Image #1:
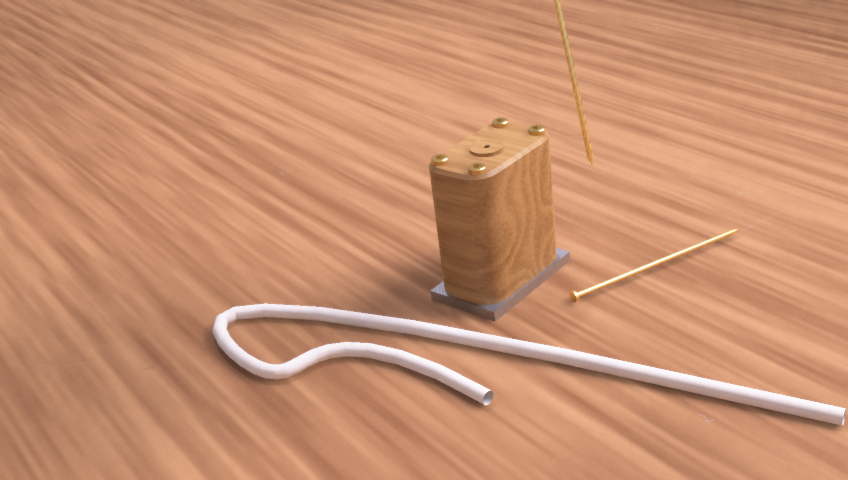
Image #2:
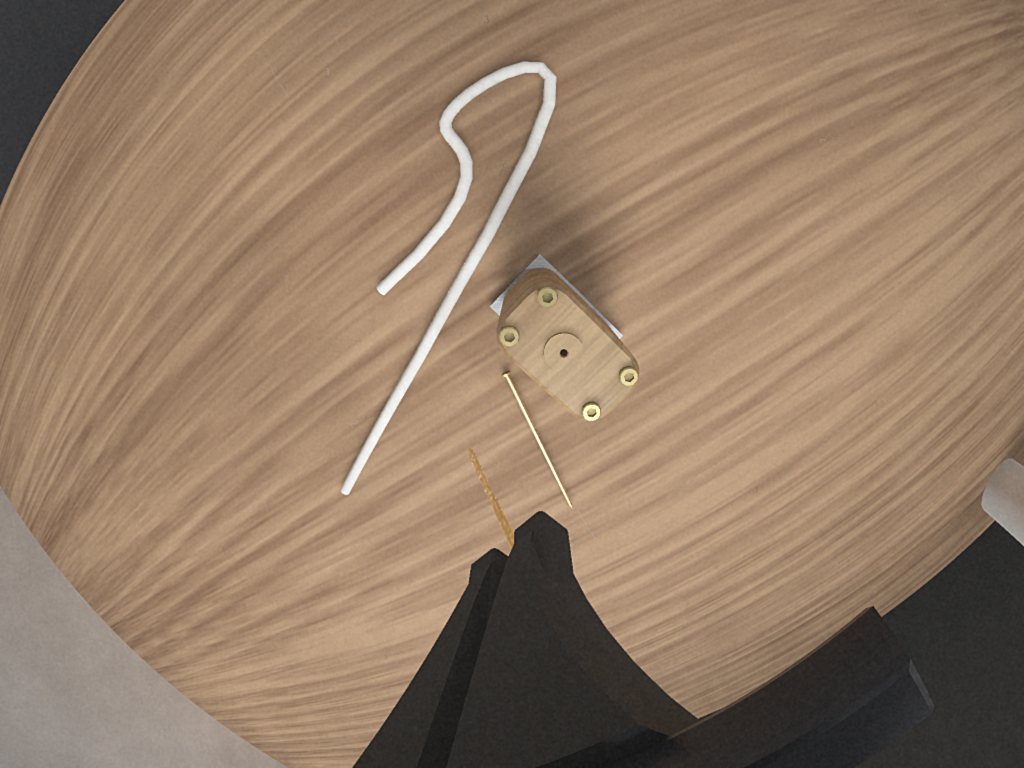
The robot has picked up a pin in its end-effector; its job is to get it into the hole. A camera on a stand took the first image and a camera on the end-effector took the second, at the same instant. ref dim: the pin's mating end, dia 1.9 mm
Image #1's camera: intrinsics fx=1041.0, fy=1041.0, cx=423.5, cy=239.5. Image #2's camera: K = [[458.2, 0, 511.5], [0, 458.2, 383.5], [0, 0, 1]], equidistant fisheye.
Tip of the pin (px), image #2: [469, 448]
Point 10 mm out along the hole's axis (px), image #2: [567, 363]
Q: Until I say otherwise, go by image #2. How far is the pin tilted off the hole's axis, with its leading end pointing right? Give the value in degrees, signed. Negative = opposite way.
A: -15
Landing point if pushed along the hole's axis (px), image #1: [592, 169]
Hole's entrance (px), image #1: [486, 146]
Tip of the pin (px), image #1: [592, 165]
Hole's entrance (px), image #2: [563, 353]
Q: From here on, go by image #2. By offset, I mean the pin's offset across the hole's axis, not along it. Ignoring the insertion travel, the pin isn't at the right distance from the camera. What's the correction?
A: Bring it closer to the camera.
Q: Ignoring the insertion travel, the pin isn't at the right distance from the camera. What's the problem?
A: It's too far from the camera.
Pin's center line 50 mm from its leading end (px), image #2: [505, 525]
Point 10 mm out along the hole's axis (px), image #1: [483, 119]
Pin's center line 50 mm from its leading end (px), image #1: [559, 11]
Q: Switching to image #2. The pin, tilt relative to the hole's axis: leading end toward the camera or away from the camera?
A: Away
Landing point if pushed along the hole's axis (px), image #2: [469, 446]
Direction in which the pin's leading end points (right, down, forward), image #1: [0.24, 0.94, 0.22]
